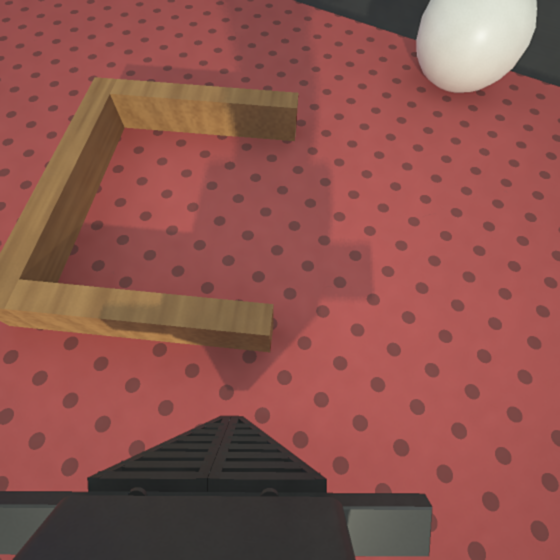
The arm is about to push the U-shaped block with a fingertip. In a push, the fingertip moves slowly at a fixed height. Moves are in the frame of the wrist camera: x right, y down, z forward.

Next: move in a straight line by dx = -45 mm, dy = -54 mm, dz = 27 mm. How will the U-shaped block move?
It slides along with almost no turn.
